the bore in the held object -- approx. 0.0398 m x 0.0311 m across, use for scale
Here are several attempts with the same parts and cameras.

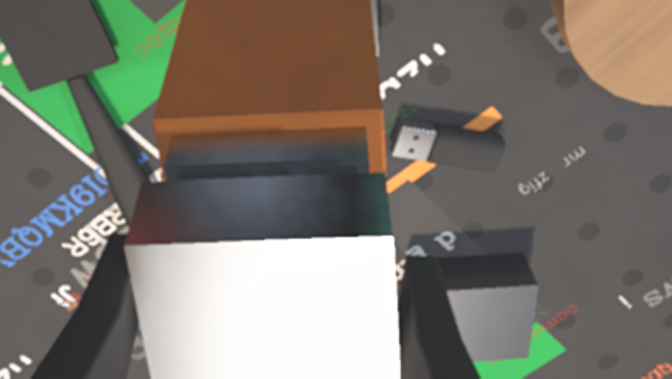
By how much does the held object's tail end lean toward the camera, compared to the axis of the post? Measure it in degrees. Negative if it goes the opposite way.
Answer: 0

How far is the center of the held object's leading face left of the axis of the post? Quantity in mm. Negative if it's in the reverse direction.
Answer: -0.1

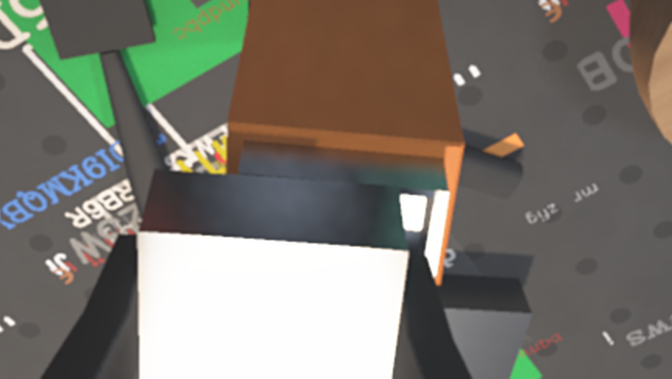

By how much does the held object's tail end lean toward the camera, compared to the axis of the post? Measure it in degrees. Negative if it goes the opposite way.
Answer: 1

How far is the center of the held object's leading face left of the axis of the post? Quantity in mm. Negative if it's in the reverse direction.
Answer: 12.0

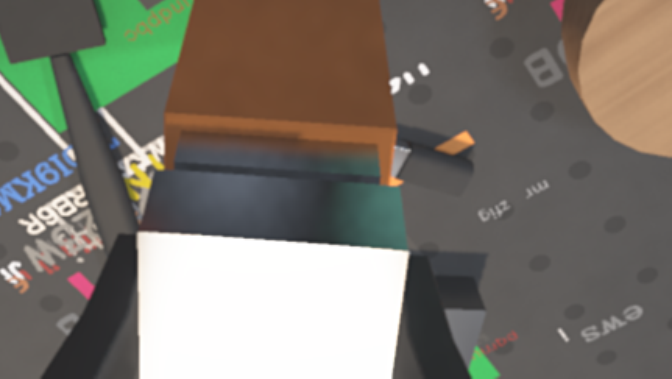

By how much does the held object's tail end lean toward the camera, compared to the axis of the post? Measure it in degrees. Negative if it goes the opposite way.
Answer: 0

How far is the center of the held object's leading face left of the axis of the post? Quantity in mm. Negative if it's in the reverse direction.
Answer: 0.0

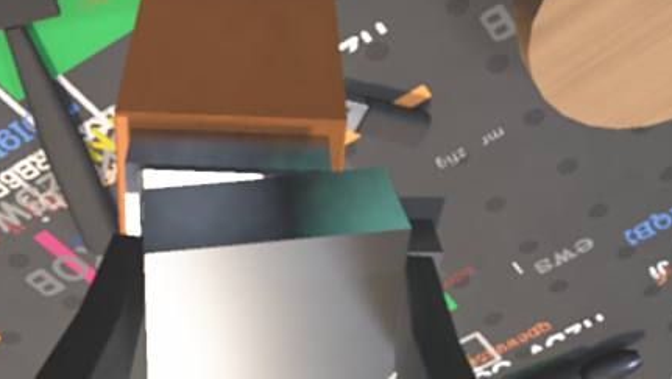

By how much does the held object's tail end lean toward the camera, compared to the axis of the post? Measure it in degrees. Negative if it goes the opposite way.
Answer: 6

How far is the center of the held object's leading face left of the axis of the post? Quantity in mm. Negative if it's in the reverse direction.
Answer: -6.9

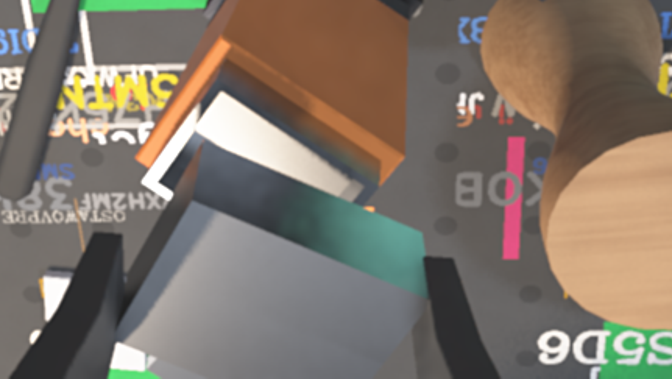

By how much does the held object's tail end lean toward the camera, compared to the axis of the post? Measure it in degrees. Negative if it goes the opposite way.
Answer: -5

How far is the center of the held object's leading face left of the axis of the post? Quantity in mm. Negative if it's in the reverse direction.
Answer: -5.8

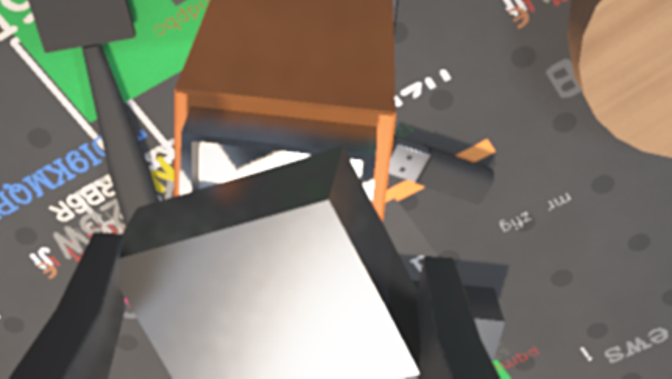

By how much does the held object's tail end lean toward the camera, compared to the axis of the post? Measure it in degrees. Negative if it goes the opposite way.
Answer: 2

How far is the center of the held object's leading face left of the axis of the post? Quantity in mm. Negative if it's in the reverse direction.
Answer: -2.2

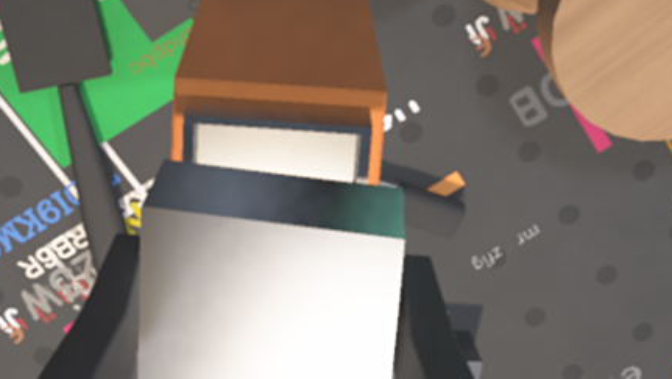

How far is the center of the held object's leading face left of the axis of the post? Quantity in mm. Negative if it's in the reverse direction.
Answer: -1.3

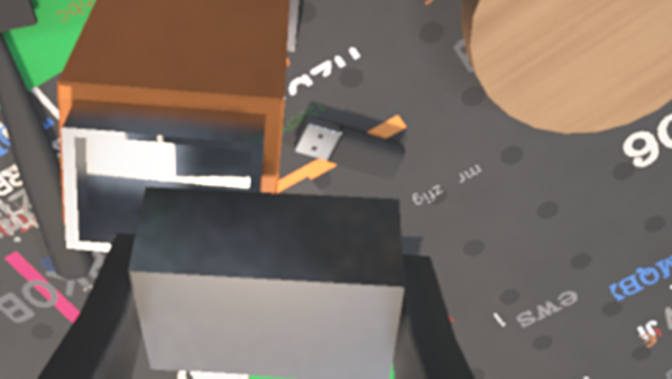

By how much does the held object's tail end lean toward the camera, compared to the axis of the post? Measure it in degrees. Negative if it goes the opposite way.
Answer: -16

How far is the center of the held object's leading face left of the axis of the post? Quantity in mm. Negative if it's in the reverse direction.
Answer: -22.1
